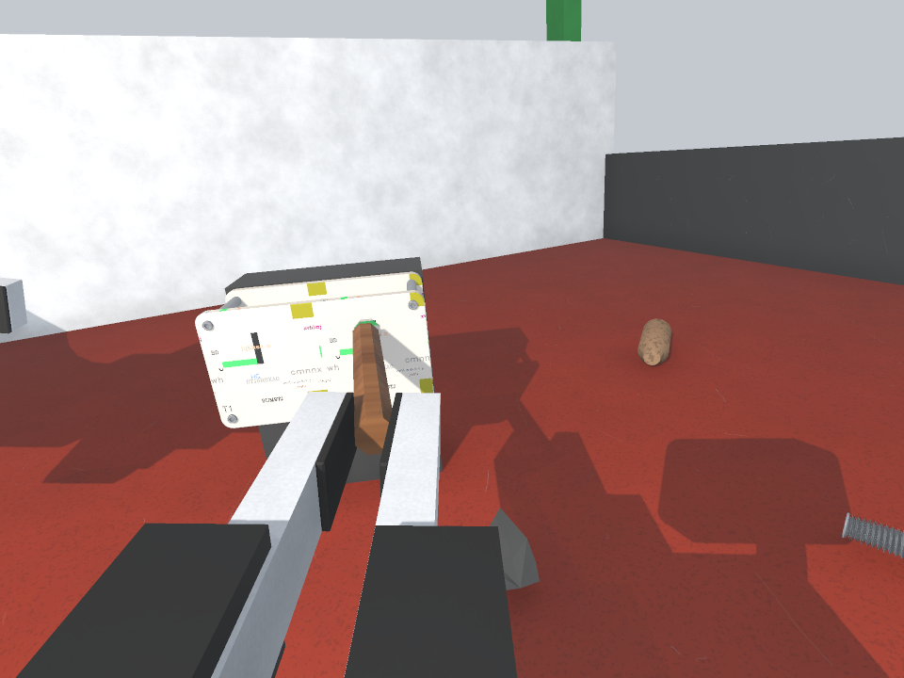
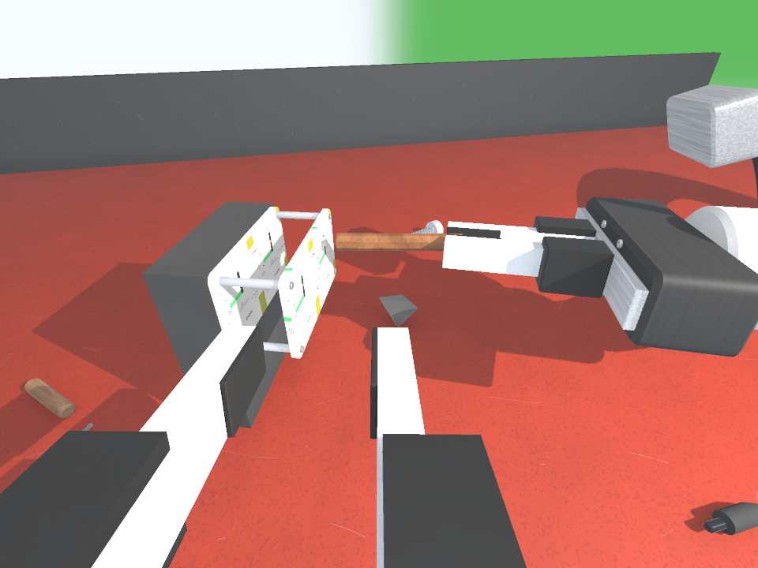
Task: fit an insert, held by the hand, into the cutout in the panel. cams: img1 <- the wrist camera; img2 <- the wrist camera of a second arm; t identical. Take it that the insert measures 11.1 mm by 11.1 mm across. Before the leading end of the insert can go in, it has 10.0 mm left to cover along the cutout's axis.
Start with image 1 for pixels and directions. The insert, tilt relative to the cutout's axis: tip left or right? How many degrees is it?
left, 5.7°
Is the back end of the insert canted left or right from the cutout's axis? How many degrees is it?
right, 5.7°
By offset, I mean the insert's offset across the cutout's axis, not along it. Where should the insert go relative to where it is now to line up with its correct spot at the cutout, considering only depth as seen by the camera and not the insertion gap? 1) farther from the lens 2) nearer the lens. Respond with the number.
1
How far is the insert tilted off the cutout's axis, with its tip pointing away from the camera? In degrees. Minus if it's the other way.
1.7
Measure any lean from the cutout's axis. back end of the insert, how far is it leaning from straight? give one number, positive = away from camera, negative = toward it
-1.7°
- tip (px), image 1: [365, 335]
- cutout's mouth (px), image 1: [367, 331]
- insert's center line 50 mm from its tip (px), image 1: [370, 383]
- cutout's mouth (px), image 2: [323, 243]
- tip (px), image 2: [337, 241]
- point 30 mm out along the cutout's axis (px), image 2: [365, 245]
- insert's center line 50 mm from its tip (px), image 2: [409, 242]
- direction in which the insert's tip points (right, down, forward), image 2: [-1.00, -0.01, 0.03]
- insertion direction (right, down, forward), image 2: [-0.99, -0.06, 0.11]
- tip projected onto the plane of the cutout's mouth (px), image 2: [323, 241]
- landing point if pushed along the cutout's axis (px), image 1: [367, 328]
